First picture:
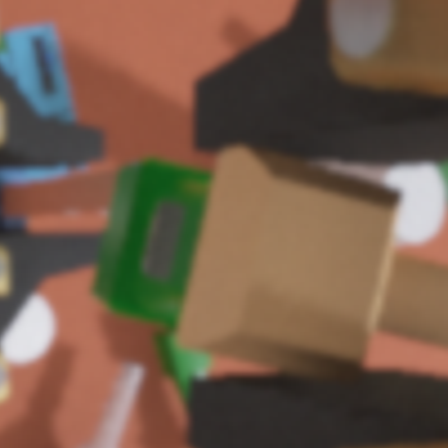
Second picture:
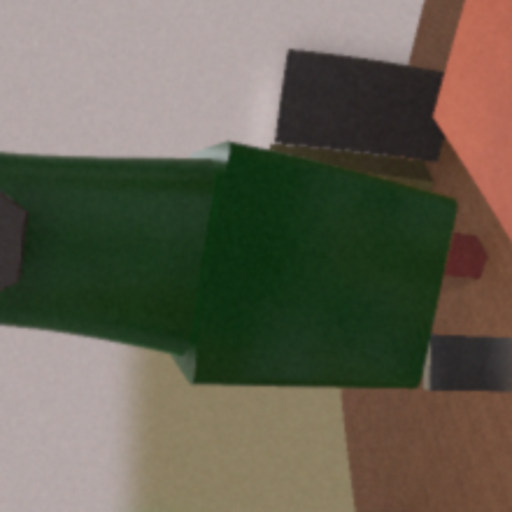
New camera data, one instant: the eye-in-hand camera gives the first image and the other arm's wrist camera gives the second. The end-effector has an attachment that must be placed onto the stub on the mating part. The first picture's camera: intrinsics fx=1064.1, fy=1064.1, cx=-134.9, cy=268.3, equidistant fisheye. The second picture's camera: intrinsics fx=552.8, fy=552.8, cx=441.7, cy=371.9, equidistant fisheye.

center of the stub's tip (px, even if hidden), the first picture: (165, 186)
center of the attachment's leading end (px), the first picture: (158, 244)
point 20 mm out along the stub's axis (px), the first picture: (271, 176)
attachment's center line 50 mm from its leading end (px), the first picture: (267, 261)
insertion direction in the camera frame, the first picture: [-0.34, -0.01, 0.94]
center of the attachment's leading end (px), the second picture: (396, 283)
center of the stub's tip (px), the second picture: (427, 362)
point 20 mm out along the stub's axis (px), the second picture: (221, 357)
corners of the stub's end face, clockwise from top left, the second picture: (425, 335), (430, 334), (429, 390), (423, 389)
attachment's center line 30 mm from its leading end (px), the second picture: (43, 241)
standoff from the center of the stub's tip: 3.8 mm
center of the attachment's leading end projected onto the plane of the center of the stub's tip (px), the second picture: (438, 285)
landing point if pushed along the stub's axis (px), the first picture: (140, 244)
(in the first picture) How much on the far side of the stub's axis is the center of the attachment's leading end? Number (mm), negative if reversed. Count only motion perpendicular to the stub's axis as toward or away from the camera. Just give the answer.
-4.2
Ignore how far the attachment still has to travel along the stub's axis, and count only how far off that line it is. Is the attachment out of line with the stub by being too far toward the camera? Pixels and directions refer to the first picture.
Yes
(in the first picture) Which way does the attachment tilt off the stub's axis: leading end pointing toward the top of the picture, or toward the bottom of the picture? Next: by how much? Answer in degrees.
0°
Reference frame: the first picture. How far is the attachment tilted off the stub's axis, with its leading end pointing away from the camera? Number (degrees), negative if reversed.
+26
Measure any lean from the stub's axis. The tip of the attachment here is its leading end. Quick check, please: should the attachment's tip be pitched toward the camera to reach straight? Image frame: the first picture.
Yes
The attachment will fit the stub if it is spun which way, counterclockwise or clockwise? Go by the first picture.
counterclockwise
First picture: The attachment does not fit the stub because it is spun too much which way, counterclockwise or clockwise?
clockwise
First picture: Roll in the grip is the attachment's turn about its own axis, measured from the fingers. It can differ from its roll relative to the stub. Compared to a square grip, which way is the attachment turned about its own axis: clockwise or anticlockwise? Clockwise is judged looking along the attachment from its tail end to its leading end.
clockwise
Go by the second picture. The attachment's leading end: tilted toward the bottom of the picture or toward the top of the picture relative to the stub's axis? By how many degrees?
down, 3°
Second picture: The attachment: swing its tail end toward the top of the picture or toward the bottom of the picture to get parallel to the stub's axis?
down
